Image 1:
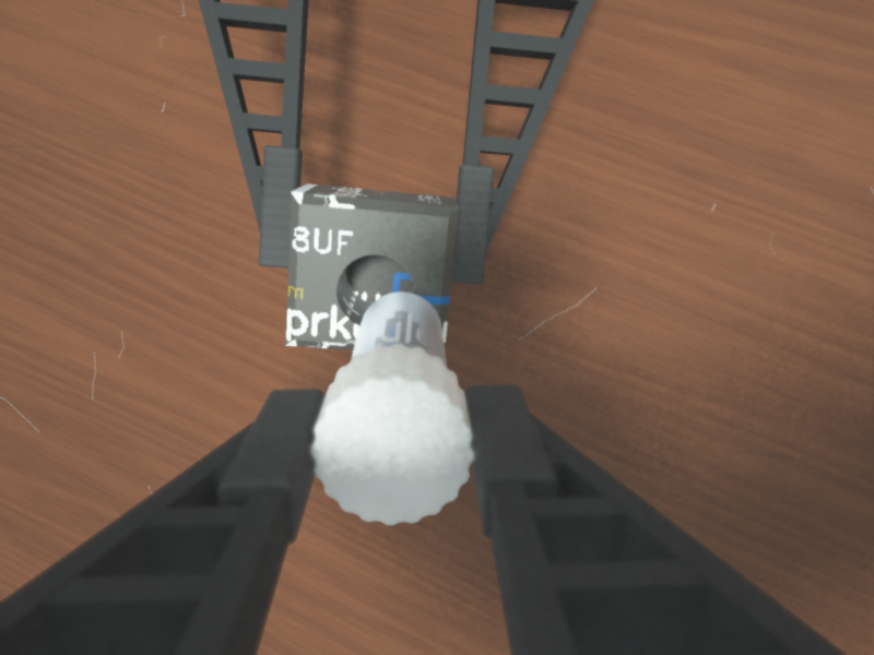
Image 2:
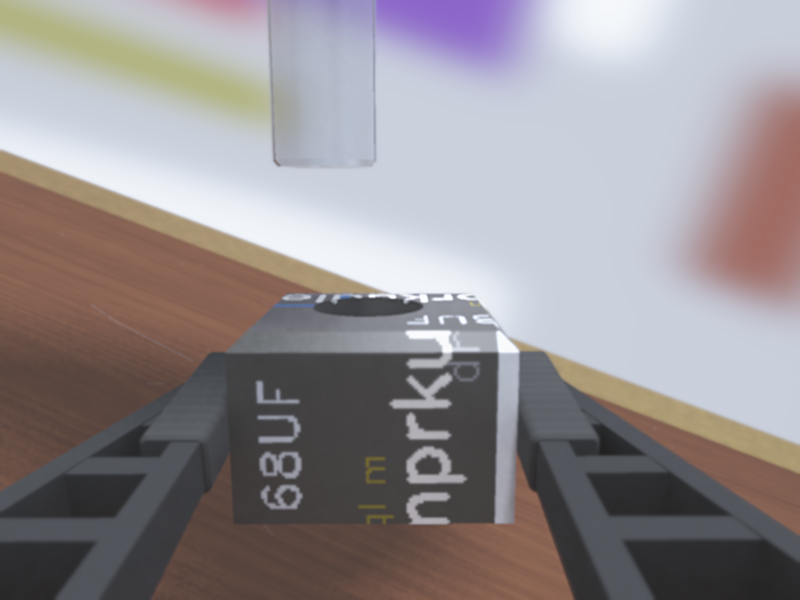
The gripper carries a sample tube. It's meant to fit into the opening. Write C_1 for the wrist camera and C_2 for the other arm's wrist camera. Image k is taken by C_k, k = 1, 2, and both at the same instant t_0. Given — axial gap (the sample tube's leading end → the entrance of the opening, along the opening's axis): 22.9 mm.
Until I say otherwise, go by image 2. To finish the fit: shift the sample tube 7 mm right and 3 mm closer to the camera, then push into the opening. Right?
Yes. It's already straight, so go ahead.
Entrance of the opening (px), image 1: (375, 292)
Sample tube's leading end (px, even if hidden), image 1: (401, 330)
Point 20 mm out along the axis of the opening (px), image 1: (369, 313)
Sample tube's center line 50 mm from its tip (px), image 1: (394, 427)
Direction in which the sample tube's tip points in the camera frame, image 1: [-0.03, -0.27, 0.96]
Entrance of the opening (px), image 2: (368, 306)
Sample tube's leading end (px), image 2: (325, 167)
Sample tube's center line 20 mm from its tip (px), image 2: (322, 38)
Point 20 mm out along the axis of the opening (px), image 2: (367, 184)
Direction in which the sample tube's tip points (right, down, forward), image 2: [0.00, 0.99, 0.17]
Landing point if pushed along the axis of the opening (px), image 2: (328, 303)
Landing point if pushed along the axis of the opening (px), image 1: (403, 304)
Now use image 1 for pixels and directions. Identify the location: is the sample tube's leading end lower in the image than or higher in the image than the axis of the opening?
Lower
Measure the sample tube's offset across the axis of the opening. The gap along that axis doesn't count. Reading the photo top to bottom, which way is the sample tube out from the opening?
Toward the bottom
